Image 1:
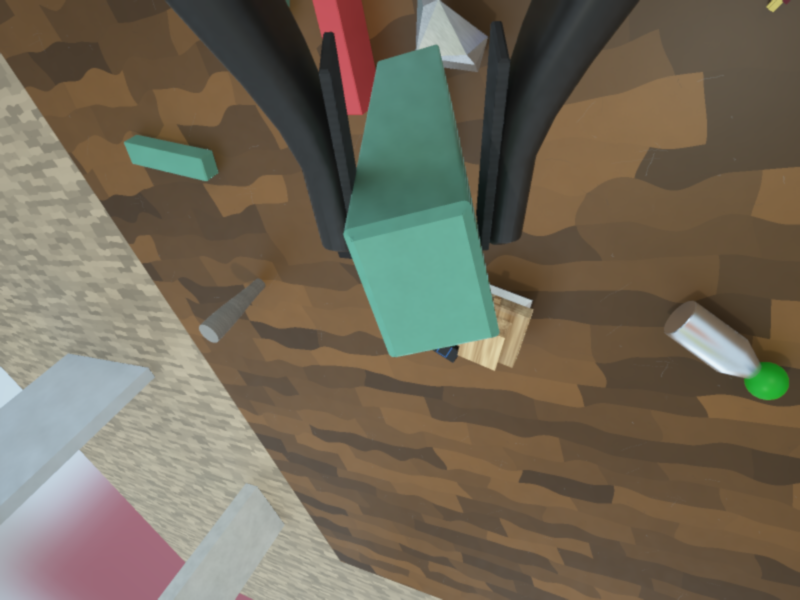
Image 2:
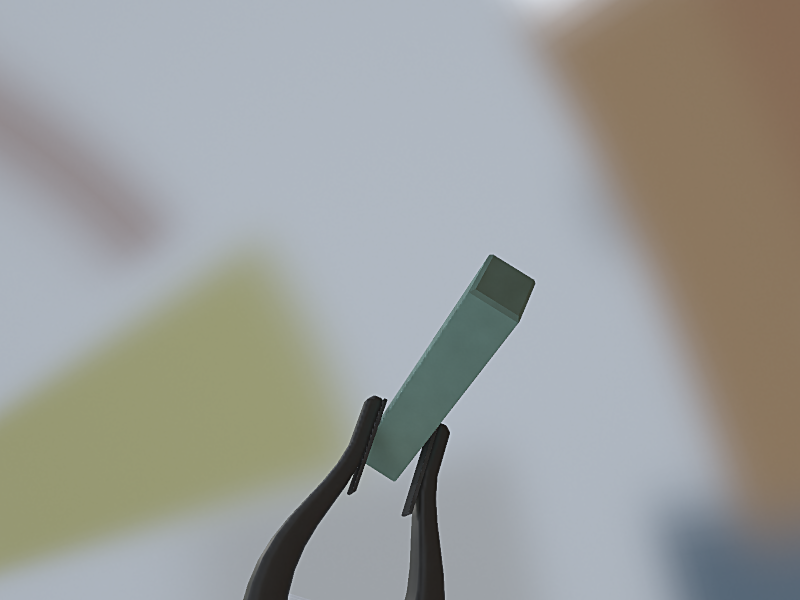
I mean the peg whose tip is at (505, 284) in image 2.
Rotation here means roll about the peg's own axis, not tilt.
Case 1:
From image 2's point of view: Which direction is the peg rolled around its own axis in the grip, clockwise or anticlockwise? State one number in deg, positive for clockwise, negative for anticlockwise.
12

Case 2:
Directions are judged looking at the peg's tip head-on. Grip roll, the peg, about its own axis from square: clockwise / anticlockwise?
clockwise
